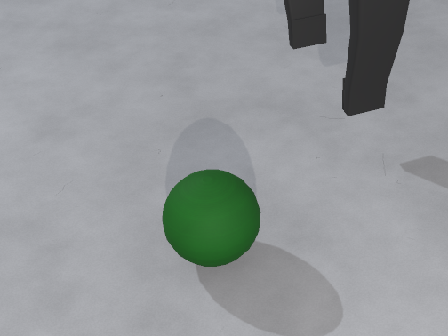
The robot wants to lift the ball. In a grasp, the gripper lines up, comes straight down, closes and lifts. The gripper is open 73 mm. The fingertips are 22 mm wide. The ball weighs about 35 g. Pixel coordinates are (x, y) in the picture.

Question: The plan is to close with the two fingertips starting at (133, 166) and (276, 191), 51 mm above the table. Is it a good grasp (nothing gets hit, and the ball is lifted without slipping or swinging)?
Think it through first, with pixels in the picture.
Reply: Way in: clear.
Between the pads: nothing. They close 3 mm short of it.
Answer: No
